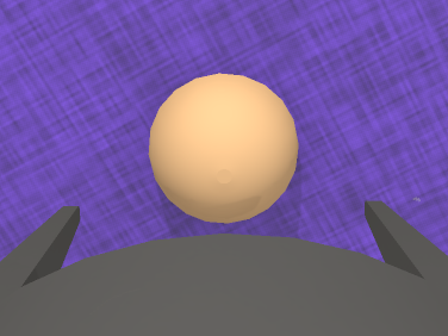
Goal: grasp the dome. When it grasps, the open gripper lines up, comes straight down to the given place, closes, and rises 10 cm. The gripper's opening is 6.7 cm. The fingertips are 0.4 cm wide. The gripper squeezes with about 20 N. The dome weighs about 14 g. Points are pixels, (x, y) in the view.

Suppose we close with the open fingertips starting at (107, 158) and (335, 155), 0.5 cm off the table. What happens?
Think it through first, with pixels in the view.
Way in: clear.
The fingers overlap it by 1.7 cm from their tips.
Width at the pads: 4.3 cm
Once gripped, the pads press on it about 15° from head-on.
Weight: about 14 g
Center of mass: (223, 156), 0.2 cm horizontally from the middle of where it's gripped
The pads can hold that.
Answer: It's held firmly, and lifts cleanly.
